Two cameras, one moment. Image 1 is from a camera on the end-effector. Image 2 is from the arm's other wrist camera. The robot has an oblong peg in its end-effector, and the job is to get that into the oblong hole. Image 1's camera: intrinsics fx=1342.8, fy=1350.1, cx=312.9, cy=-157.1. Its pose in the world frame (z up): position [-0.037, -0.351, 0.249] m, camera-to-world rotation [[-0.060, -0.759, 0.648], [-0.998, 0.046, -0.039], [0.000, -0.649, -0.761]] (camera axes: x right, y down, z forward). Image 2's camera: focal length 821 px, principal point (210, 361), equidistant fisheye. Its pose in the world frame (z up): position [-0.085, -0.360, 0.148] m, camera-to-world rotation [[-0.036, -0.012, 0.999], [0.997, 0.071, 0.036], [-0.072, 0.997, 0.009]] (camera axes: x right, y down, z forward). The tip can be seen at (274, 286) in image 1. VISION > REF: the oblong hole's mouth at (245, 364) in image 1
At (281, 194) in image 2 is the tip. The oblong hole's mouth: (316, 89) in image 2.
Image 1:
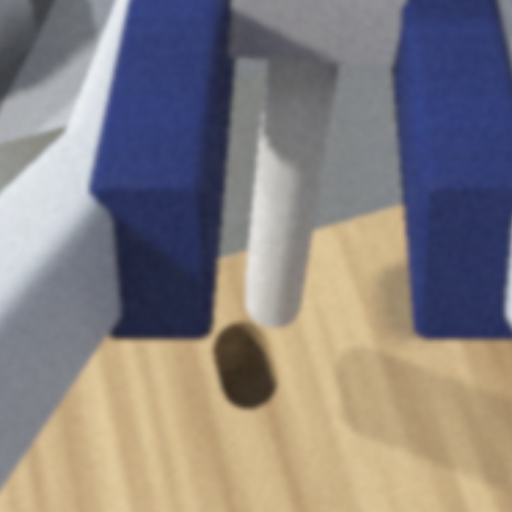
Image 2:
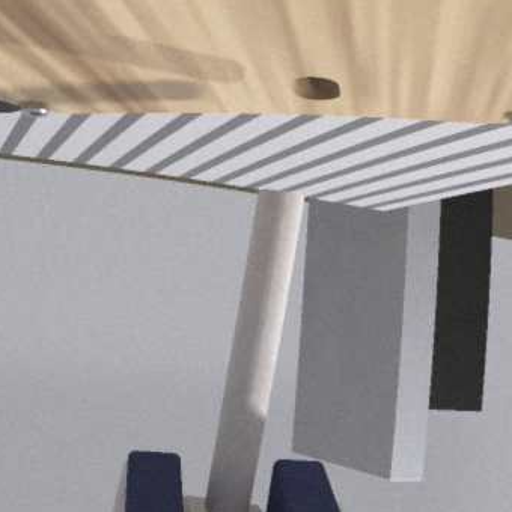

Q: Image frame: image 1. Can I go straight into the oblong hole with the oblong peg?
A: Not yet. Tilt the oblong peg's tail end 6° left and 6° closer to the camera, pivoting on its tip. Turn it 17° counterclockwise, as seen from its tail end. Move the oblong peg 3.4 mm left and 2.2 mm closer to the camera. Then guide it straight in.
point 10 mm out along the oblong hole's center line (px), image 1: (241, 326)
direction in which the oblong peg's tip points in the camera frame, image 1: [-0.08, 0.73, 0.68]
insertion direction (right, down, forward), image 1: [0.00, 0.65, 0.76]
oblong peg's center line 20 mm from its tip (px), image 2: (253, 356)
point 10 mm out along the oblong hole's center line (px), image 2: (312, 167)
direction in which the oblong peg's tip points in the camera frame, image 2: [0.17, -0.98, -0.12]
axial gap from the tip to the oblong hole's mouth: 13.1 mm
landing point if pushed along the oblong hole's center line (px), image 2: (287, 92)
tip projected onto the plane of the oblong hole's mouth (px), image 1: (277, 338)
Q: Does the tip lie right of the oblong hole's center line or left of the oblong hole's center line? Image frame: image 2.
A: left
